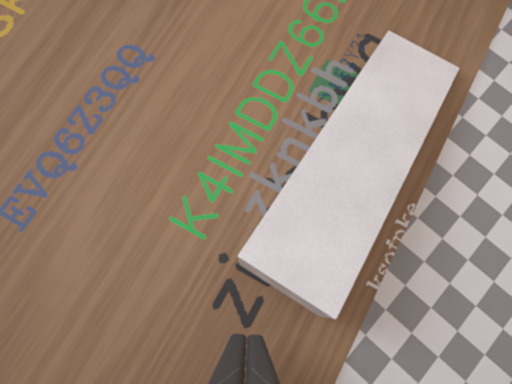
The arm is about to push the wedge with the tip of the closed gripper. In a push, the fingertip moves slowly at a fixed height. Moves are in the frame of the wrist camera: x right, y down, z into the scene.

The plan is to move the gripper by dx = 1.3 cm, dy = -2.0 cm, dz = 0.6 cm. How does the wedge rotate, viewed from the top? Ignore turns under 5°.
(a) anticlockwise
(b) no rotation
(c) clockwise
b
